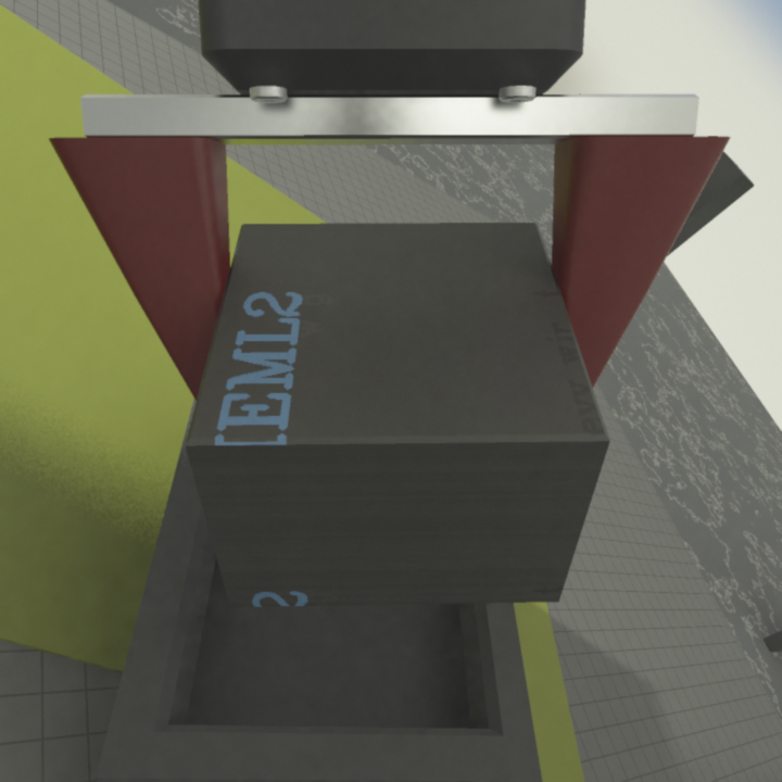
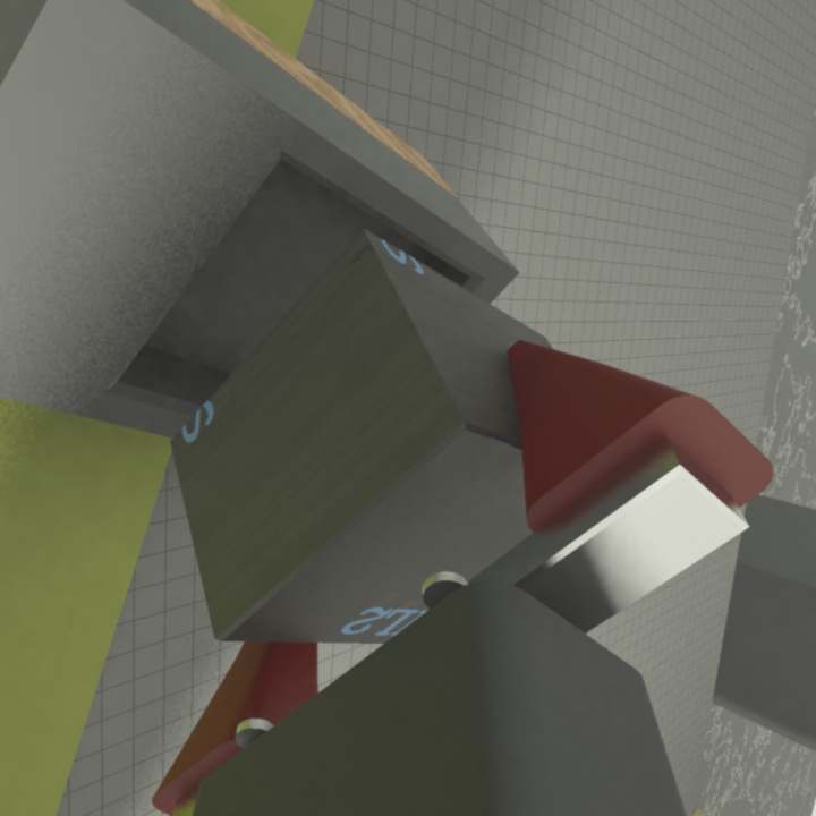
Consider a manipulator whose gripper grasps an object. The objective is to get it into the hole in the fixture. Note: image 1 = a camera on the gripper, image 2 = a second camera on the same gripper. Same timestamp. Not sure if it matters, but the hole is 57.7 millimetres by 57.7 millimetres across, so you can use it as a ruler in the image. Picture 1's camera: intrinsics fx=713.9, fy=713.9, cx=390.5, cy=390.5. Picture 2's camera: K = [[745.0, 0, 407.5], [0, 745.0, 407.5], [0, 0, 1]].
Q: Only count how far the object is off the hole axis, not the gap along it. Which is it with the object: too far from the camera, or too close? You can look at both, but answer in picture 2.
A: Too close to the camera, 8.3 mm.

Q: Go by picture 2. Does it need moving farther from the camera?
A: Yes.

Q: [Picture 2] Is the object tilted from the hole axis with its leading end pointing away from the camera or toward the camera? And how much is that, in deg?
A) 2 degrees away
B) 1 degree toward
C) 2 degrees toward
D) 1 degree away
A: C

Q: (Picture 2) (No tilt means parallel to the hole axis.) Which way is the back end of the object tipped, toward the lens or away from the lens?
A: Away from the lens

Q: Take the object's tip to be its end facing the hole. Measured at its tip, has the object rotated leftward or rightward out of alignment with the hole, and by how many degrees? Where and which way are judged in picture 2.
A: Rightward, 4°

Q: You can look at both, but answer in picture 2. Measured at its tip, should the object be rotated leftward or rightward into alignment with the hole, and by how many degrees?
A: Leftward, 4°

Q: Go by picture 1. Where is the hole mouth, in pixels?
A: (337, 580)

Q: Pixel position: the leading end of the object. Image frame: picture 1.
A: (391, 479)

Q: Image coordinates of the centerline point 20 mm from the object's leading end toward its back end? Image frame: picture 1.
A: (392, 402)

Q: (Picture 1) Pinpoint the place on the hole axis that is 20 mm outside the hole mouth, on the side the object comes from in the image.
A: (340, 522)

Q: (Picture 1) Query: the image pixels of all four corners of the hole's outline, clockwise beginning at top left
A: (217, 469), (461, 478), (491, 724), (166, 720)

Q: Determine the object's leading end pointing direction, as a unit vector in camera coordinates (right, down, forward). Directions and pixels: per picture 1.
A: [-0.01, 0.73, 0.68]

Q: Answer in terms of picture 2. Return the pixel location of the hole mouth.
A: (308, 331)

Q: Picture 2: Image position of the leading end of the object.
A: (368, 383)

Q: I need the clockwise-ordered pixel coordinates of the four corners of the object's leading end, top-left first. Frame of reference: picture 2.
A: (362, 230), (539, 336), (371, 484), (174, 437)

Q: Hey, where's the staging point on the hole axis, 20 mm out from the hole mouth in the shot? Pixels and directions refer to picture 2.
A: (340, 394)

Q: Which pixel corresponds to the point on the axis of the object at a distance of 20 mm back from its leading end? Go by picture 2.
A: (405, 467)

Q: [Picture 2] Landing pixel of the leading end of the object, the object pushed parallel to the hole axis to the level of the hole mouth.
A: (318, 294)

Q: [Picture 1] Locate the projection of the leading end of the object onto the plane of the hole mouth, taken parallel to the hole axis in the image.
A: (380, 563)

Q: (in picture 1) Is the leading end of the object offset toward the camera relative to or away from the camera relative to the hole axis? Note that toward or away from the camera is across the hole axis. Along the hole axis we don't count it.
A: Away

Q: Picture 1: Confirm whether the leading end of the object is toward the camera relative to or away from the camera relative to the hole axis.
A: Away

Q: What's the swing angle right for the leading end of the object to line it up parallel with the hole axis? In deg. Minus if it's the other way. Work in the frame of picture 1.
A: -4
